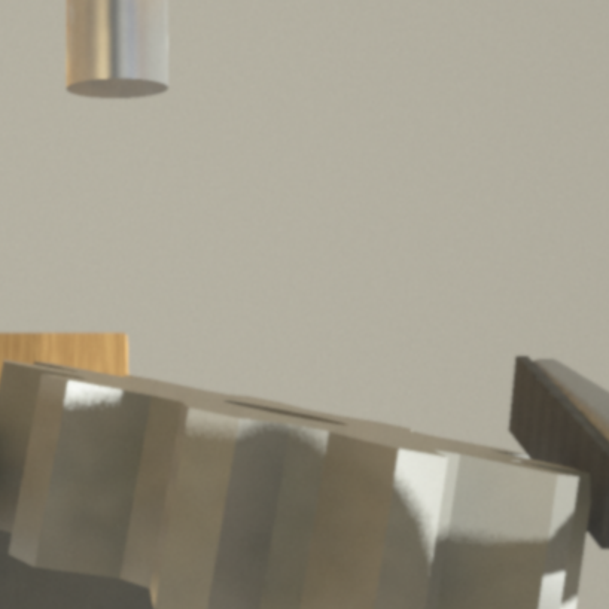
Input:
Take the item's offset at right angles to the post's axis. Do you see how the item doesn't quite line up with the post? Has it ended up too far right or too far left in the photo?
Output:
It's ended up too far right.
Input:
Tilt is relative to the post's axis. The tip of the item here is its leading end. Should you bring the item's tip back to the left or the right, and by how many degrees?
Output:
The left, 10°
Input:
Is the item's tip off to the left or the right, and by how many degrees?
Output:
The right, 10°
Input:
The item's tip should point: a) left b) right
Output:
a
